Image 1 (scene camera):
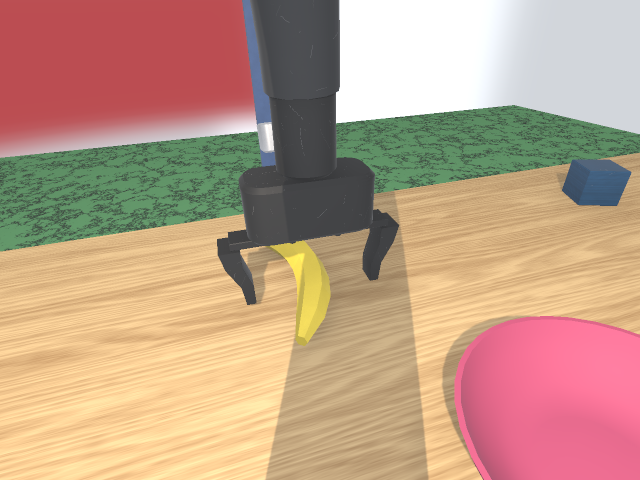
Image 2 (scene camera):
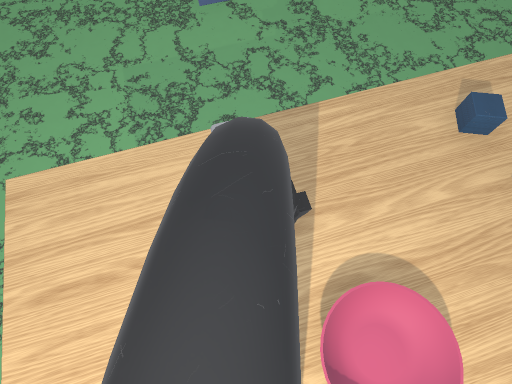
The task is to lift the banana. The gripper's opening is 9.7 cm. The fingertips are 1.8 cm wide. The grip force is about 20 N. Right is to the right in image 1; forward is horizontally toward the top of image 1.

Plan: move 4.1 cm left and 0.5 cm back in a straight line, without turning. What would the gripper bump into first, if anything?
The banana
